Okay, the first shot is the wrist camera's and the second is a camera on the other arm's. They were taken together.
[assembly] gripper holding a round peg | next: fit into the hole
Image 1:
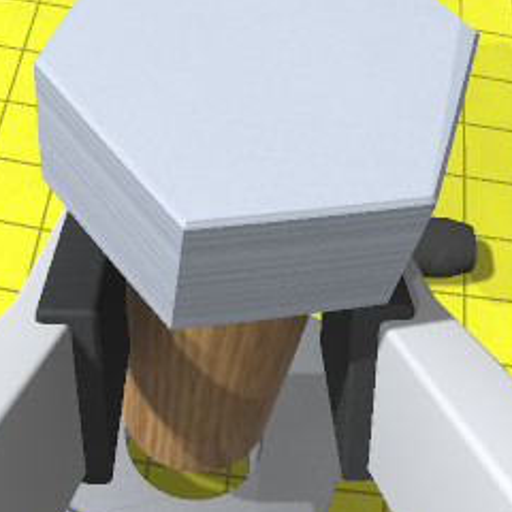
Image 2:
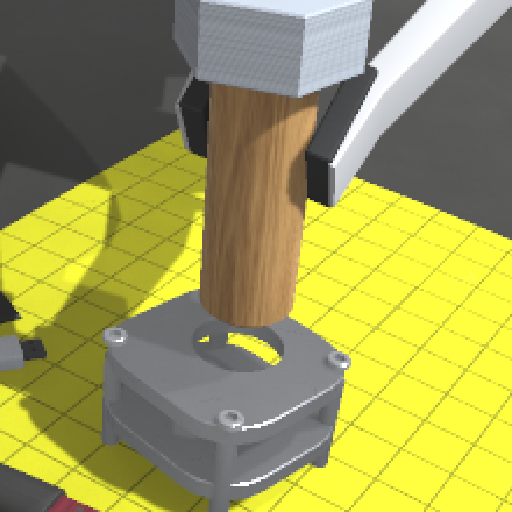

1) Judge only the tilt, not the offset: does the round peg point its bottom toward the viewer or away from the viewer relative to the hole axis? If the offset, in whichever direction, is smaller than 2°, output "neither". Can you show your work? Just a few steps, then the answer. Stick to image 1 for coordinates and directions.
Bottom at (194, 408)
50 mm back along its center line: (228, 246)
If it were straight, that would be at (228, 272)
The difference has a component of 26.2 px away from the viewer
At about 7.86 px/mm, that's 26.2 / 7.86 = 3.3 mm
Its top leans asin(3.3 / 50) = 4° that way, so its bottom points toward the viewer
Answer: toward
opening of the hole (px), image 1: (194, 433)
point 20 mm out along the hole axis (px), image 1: (204, 397)
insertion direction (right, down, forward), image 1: [-0.12, 0.61, 0.79]
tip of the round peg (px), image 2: (245, 304)
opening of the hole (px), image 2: (238, 344)
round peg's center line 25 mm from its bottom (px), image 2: (253, 218)
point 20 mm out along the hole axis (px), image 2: (246, 277)
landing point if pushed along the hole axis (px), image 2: (240, 346)
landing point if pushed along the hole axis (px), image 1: (189, 430)
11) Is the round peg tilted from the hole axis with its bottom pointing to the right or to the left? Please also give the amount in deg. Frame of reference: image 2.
1° right
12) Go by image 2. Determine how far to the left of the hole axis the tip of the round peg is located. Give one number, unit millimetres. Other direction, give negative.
-0.7
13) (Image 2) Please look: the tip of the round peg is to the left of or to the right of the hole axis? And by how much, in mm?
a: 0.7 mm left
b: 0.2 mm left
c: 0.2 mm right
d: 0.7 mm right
d
